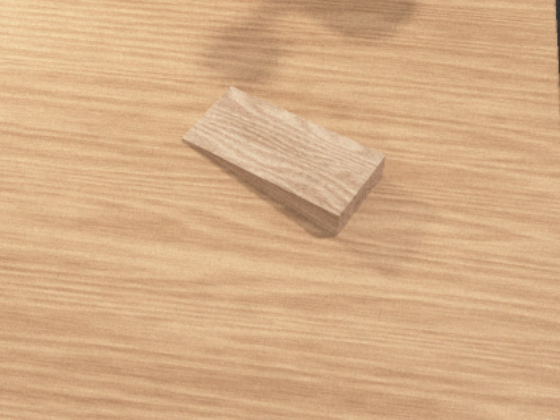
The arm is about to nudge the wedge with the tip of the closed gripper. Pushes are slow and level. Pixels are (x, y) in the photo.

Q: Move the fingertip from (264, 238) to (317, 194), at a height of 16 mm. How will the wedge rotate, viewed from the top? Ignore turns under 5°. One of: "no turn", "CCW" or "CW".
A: CCW
